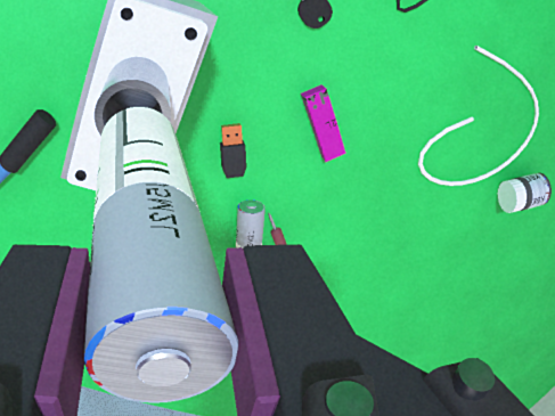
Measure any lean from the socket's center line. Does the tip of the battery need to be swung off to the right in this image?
Yes.

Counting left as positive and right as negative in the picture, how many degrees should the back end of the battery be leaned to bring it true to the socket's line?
5°

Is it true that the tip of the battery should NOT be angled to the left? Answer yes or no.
yes

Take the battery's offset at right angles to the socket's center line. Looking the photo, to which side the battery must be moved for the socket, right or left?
Left

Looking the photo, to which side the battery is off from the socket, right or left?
Right

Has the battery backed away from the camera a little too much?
No

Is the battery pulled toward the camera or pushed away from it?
pulled
